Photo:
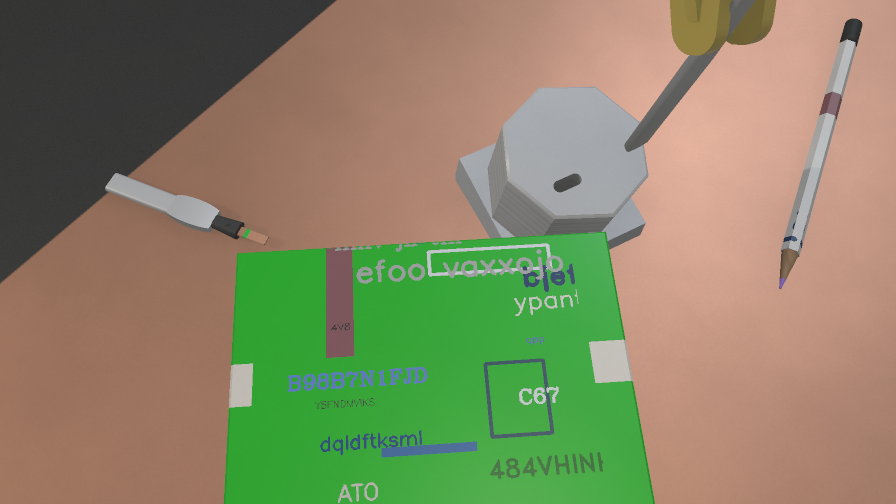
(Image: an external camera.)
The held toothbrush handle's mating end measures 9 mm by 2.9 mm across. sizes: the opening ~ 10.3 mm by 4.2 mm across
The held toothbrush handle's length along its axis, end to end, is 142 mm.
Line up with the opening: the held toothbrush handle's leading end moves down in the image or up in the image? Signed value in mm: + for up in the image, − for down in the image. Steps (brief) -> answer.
Leading end at (632, 147), opening at (567, 182)
Gap along the axis ≈ 2.7 mm
Pushed straight in, it lands at (630, 150)
Its miss has a component of 34.6 px up in the image
Scale that way ≈ 2.79 px/mm
Offset = 34.6 / 2.79 = 12.4 mm
=> -12.4
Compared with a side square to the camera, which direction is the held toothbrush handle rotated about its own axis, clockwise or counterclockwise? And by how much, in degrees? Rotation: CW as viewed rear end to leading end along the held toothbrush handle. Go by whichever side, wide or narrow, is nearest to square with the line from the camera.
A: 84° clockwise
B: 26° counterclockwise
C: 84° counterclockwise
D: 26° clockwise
D
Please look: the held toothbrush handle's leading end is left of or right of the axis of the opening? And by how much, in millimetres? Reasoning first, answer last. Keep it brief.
Leading end at (632, 147), opening at (567, 182)
Gap along the axis ≈ 2.7 mm
Pushed straight in, it lands at (630, 150)
Its miss has a component of 64.9 px right
Scale that way ≈ 2.96 px/mm
Offset = 64.9 / 2.96 = 21.9 mm
=> Right, 21.9 mm
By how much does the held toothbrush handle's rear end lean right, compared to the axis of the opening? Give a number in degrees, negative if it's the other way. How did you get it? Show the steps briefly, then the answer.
Leading end at (632, 147)
50 mm back along its center line: (688, 74)
If it were straight, that would be at (689, 70)
The difference has a component of 1.4 px left
At about 3.57 px/mm, that's 1.4 / 3.57 = 0.4 mm
Its rear end leans asin(0.4 / 50) = 0° that way
=> 0
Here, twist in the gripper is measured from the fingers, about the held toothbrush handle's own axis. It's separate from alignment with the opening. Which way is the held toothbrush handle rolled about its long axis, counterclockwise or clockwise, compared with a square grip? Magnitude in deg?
0°
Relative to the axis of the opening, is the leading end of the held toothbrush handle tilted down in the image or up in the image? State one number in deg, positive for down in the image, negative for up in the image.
-1
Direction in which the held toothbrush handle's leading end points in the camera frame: [-0.08, 0.28, 0.96]
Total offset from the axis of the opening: 25.2 mm
